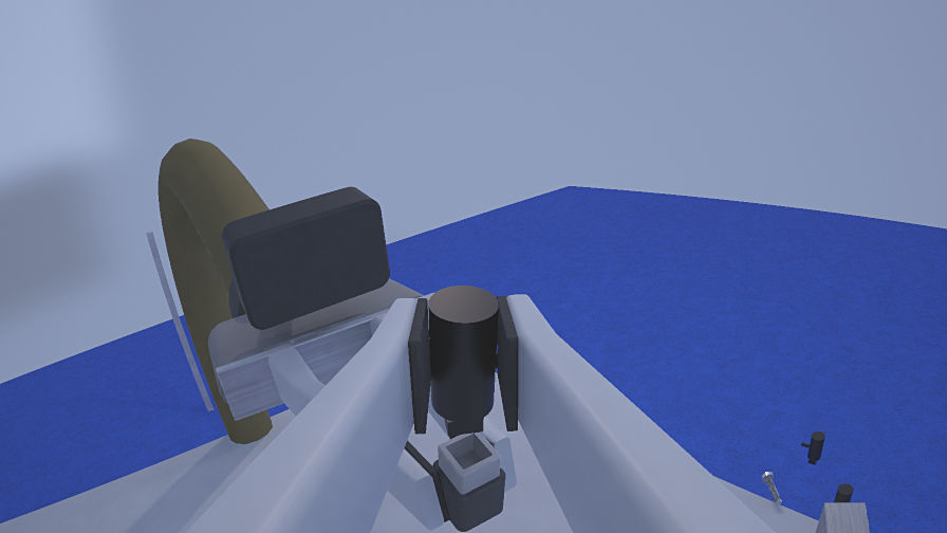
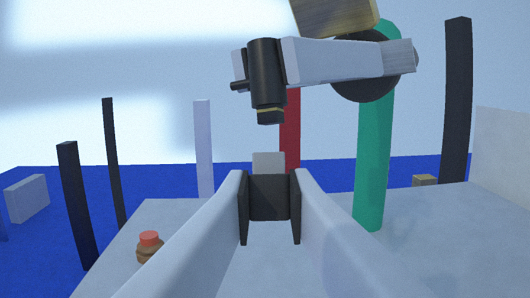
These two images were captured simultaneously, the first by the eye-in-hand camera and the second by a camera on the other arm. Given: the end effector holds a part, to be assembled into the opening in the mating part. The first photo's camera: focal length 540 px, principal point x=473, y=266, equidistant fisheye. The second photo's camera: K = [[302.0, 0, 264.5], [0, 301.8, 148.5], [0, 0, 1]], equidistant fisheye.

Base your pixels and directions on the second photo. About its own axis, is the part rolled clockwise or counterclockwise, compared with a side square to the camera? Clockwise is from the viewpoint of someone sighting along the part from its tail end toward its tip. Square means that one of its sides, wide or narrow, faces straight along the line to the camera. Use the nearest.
clockwise
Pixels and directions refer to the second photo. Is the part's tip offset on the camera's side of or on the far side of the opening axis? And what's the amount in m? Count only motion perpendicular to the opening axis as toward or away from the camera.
0.0005 m to the camera's side
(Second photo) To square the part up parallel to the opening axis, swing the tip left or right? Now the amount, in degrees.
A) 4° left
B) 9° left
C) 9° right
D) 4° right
A
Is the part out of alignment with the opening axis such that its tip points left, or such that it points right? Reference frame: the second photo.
right
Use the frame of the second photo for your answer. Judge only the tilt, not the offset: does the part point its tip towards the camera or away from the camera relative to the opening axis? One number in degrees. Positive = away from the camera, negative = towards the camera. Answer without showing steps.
4
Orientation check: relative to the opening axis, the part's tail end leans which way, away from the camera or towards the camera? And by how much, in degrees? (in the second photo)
4° towards
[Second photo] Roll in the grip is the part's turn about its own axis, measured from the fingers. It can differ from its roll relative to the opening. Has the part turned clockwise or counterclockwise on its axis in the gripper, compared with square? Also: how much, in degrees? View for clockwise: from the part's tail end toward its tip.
9° counterclockwise
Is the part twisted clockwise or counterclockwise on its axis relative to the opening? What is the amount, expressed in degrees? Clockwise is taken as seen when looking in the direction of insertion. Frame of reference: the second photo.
21° clockwise
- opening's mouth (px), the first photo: x=468, y=450
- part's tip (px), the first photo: x=462, y=422
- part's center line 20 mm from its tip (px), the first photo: x=463, y=350
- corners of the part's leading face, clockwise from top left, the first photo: x=442, y=413, x=476, y=409, x=483, y=432, x=448, y=436
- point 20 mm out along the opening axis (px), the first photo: x=468, y=392
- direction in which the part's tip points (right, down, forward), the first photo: [-0.02, 0.89, 0.45]
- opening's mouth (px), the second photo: x=268, y=152
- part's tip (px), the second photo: x=271, y=123
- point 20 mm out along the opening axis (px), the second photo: x=267, y=99
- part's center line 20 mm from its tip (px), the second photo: x=266, y=71
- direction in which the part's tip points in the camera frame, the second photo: [0.09, 1.00, -0.01]
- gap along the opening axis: 0.0107 m
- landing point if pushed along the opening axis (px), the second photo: x=272, y=152
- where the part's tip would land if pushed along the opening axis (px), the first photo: x=462, y=451
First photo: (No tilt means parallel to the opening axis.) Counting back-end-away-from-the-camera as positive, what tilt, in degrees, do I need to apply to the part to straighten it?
-5 degrees
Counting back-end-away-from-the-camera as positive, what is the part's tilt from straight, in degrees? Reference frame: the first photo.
5 degrees
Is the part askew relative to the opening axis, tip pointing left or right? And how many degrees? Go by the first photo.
1° left
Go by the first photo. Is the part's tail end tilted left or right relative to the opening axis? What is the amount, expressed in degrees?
1° right
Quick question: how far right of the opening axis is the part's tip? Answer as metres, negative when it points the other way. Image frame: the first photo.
-0.0014
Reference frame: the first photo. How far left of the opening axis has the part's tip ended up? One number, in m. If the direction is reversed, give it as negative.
0.0014
